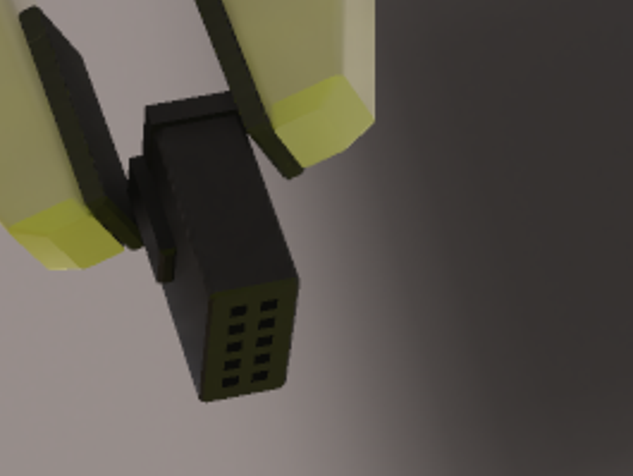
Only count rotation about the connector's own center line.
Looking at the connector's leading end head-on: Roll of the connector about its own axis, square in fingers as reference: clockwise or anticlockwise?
clockwise

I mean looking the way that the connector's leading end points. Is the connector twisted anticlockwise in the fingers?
yes
